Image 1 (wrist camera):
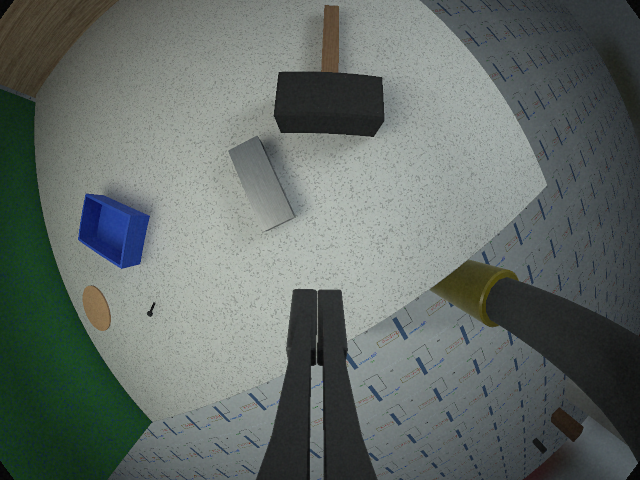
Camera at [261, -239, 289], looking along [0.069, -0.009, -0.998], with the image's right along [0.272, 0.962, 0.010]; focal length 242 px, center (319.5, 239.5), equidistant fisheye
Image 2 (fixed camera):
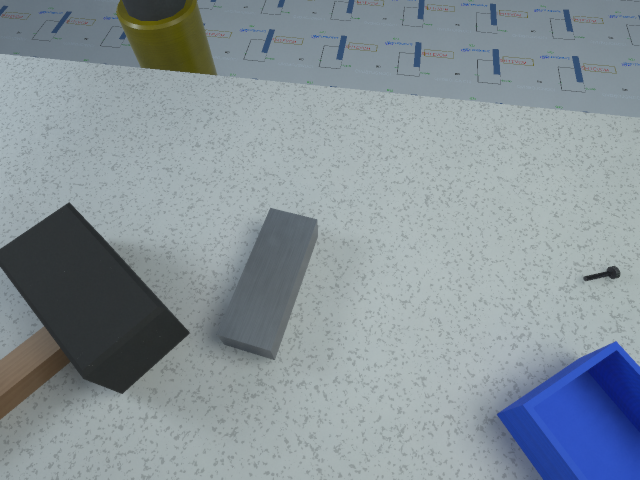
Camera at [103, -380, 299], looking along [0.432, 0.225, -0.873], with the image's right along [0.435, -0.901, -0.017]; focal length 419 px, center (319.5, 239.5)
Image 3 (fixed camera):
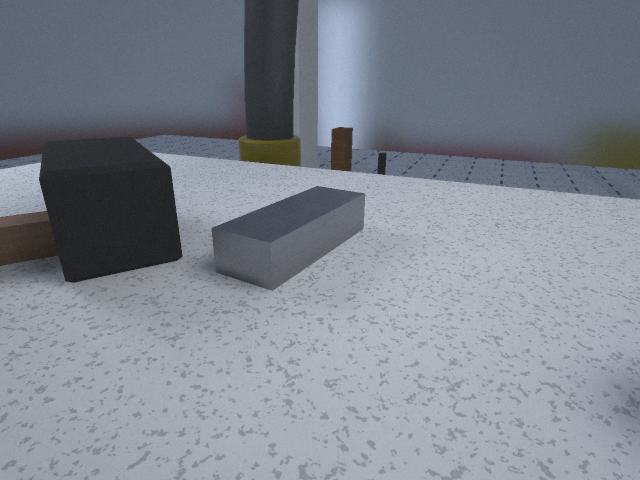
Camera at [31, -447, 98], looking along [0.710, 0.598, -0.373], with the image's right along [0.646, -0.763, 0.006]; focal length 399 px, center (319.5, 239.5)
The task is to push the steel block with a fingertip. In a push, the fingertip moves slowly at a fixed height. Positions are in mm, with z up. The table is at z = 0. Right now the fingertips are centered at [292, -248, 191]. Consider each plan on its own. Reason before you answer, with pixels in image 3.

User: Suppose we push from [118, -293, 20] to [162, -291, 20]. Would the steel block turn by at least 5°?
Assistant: Center of mass: [299, 228]
Path: [185, 261] to [254, 234]
The line of the push goes through the center of mass.
That leaves almost no lever to turn it.
Answer: No.

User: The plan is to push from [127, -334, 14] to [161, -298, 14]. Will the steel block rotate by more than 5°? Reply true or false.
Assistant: Center of mass: [299, 228]
Path: [260, 295] to [263, 249]
Looking along the push, its line passes 21 mm left of the center of mass.
Pushing on the left turns it clockwise.
Answer: true
